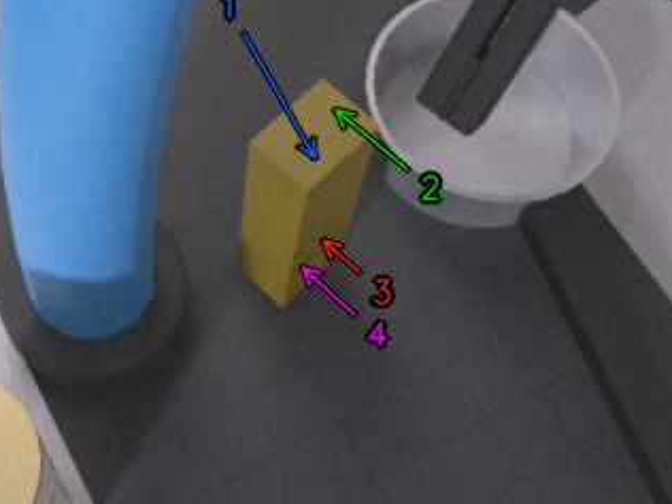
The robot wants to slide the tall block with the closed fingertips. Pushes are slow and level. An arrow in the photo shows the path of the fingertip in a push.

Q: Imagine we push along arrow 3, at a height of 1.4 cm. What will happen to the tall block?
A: It slides, and turns counterclockwise by about 35° (seen from above).
